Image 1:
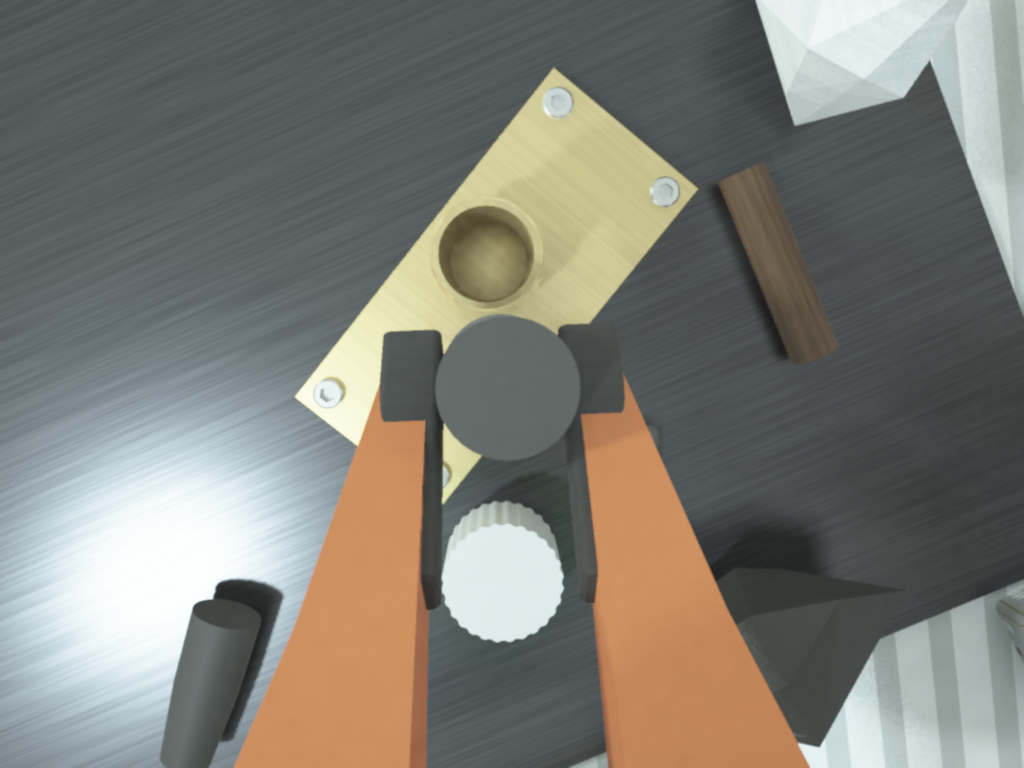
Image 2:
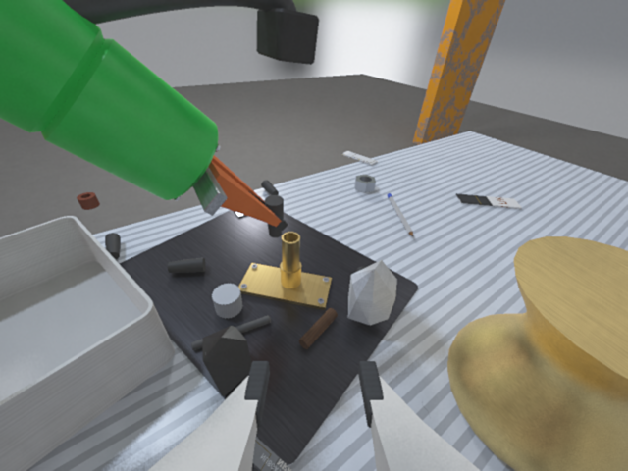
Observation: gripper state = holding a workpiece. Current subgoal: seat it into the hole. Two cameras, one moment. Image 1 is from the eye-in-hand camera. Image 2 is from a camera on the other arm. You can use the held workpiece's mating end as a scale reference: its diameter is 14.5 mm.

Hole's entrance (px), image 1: (486, 254)
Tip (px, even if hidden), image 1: (495, 359)
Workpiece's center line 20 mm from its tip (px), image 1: (501, 373)
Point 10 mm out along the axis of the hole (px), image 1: (485, 251)
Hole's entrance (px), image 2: (290, 237)
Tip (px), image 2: (275, 233)
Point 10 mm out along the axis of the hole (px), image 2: (290, 228)
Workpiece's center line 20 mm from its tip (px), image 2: (274, 215)
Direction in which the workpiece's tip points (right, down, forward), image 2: [-0.06, 0.76, 0.65]
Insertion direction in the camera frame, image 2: [-0.05, 0.78, 0.62]
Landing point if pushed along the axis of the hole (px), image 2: (275, 242)
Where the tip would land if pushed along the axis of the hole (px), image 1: (495, 354)
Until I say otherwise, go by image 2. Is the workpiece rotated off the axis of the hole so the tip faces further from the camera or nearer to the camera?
Further
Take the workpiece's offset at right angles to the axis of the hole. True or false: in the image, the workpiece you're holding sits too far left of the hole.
True
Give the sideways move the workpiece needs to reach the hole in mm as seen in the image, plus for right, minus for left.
+13.9 mm
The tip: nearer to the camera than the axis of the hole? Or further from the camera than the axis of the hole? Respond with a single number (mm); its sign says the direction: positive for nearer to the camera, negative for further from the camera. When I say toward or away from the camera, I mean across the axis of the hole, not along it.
+7.0
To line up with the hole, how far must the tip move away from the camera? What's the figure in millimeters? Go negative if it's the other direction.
+7.0
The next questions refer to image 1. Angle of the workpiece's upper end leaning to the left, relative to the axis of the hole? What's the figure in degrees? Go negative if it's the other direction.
-2
